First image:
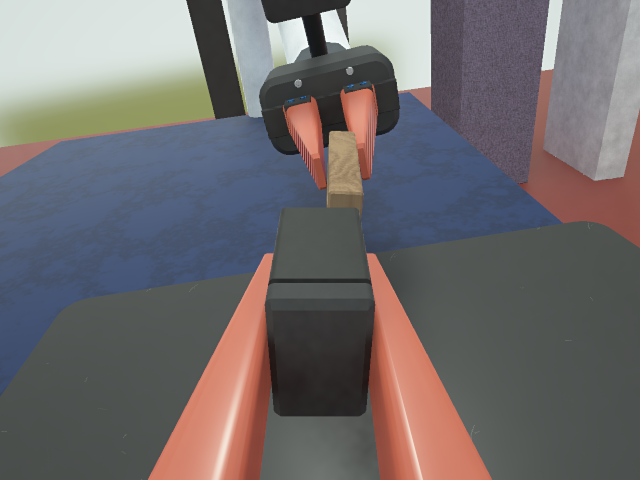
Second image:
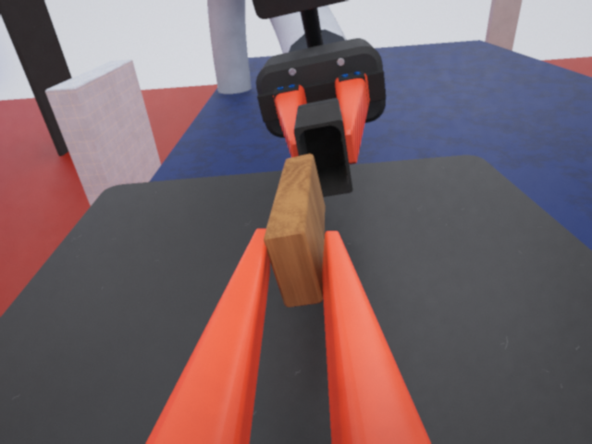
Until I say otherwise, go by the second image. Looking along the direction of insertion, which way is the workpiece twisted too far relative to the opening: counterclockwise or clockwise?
counterclockwise
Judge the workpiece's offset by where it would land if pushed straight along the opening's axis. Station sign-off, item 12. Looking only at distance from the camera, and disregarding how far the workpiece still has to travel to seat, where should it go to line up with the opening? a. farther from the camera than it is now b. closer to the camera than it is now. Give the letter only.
b
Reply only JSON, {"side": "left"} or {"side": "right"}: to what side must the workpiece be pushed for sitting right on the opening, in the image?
{"side": "right"}
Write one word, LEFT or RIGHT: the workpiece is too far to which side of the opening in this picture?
LEFT
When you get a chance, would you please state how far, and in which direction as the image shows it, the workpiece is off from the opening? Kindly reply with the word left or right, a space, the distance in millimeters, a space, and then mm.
left 7.8 mm
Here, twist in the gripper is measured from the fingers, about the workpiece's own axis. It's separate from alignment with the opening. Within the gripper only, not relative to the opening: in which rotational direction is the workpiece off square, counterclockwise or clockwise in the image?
Counterclockwise
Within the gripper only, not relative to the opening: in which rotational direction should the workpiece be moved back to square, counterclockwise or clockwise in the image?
Clockwise
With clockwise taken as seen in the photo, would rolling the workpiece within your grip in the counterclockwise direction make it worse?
Yes
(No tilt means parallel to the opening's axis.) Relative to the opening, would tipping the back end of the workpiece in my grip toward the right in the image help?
Yes
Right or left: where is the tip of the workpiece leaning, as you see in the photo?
right
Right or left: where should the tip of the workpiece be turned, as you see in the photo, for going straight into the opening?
left
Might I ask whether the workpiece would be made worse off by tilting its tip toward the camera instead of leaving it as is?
No
